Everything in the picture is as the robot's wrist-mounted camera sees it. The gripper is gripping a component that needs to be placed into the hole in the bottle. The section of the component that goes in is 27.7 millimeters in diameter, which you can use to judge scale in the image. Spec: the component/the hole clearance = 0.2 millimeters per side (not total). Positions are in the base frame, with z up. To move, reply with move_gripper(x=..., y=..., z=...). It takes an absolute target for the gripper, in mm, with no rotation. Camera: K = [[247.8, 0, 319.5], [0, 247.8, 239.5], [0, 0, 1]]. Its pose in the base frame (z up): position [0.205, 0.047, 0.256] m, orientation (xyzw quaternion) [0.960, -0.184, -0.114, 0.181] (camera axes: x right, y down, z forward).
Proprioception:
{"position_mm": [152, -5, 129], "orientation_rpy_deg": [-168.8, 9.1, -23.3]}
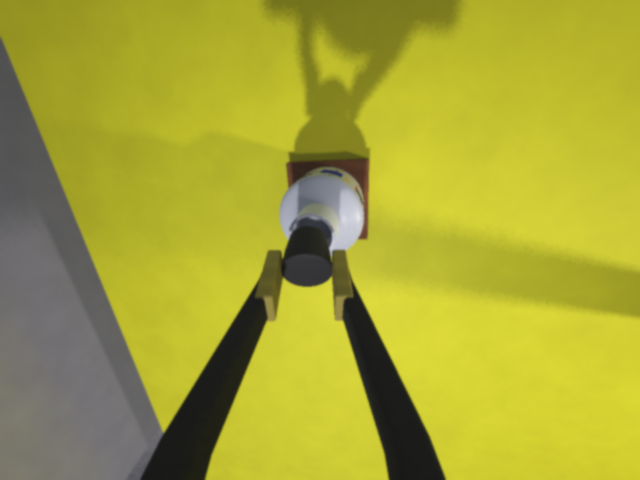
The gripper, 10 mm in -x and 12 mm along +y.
move_gripper(x=142, y=7, z=129)
